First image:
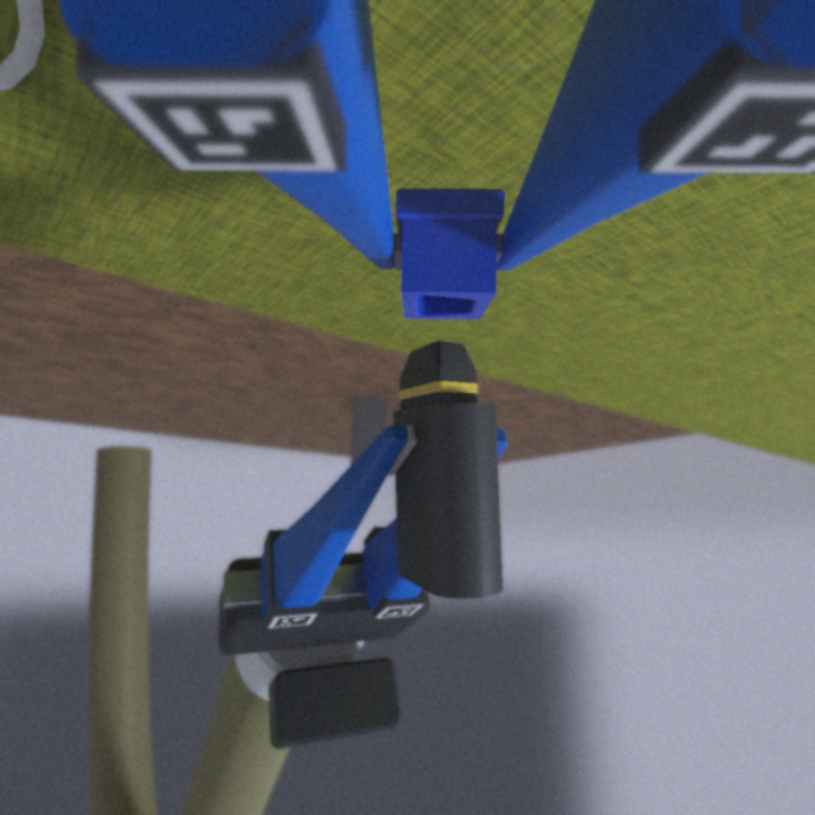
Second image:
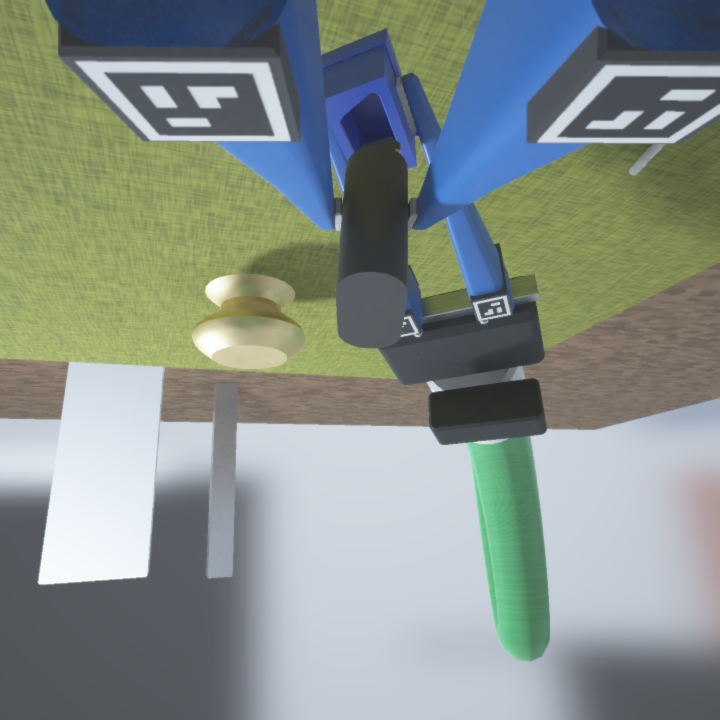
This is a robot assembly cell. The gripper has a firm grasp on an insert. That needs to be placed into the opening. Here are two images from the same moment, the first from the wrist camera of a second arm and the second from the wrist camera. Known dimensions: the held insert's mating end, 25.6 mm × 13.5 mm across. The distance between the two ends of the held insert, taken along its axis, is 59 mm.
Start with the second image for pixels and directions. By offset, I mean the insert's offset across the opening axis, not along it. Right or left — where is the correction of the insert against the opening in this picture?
Left
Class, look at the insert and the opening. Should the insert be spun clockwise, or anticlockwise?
anticlockwise
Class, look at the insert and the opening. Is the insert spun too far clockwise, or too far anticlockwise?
clockwise
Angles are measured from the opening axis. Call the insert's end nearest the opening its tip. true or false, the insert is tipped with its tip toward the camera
true
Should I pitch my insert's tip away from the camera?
Yes.
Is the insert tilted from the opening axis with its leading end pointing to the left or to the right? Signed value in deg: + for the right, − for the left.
+2
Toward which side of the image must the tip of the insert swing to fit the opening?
Left
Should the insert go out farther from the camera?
No
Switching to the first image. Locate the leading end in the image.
[438, 347]
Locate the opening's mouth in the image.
[445, 307]
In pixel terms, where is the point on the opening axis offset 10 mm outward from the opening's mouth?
[444, 345]
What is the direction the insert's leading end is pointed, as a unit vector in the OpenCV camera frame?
[-0.03, -1.00, 0.06]
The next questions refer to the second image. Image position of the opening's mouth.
[370, 135]
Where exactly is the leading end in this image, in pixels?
[376, 159]
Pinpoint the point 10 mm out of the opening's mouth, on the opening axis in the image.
[370, 155]
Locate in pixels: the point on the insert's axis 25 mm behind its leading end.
[374, 218]
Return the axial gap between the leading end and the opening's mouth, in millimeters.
10.7
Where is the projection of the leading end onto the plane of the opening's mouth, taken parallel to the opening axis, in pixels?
[376, 138]
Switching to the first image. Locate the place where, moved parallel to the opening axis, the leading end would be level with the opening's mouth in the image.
[439, 305]
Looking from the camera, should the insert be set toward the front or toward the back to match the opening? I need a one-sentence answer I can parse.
It should be set toward the back.
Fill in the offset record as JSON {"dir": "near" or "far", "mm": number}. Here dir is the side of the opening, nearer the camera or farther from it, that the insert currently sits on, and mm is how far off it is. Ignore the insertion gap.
{"dir": "near", "mm": 1.7}
